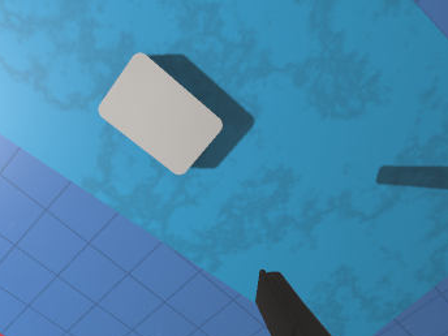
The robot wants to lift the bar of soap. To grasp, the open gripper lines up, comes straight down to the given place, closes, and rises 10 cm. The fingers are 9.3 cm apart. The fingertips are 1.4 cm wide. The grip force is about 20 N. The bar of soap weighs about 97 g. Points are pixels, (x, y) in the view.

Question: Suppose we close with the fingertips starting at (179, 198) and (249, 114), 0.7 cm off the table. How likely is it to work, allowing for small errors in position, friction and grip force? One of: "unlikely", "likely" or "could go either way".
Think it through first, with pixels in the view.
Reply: Way in: clear.
Between the pads: nothing. They close 0.8 cm to the side of it.
Answer: unlikely
